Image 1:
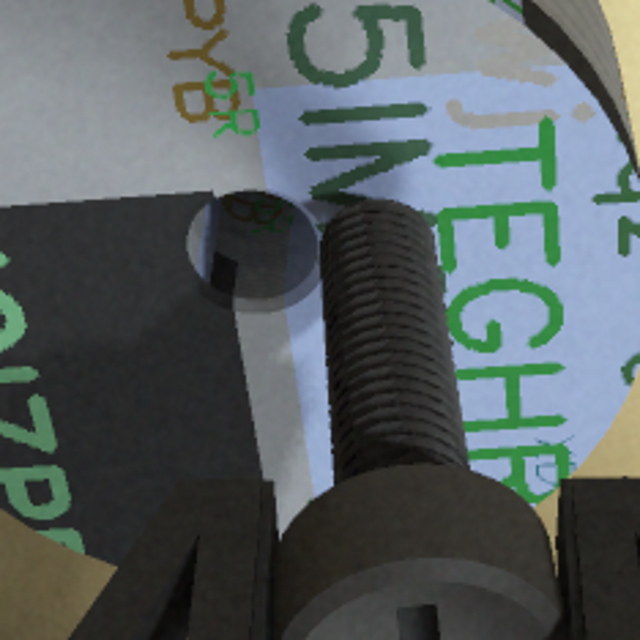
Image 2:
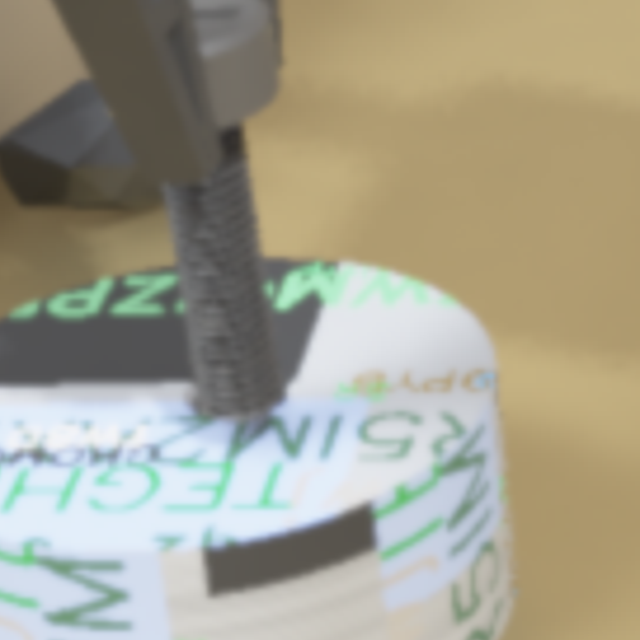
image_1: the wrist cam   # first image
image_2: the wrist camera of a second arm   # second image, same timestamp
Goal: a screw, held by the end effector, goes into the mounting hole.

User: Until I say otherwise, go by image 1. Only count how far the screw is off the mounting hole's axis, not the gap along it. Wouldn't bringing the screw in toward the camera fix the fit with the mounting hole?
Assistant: No

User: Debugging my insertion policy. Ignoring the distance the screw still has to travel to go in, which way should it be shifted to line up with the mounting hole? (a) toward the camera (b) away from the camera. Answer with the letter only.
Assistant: b

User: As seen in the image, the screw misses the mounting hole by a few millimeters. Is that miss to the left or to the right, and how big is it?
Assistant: To the right, 8.5 mm

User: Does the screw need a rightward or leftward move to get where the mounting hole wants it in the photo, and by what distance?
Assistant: Leftward, 8.5 mm
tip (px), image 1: [376, 245]
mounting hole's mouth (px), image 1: [252, 251]
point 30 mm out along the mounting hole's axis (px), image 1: [218, 542]
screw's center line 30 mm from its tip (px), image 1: [410, 548]
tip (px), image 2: [241, 400]
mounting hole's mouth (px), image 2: [239, 392]
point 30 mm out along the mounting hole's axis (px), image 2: [202, 104]
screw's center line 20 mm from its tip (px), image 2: [212, 211]
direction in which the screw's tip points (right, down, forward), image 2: [0.08, 0.91, 0.42]
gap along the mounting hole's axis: 4.1 mm
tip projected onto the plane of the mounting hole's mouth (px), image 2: [246, 439]
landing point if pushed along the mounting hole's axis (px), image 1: [377, 212]

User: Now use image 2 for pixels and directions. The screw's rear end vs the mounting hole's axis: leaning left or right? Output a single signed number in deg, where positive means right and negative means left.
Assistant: -1.5
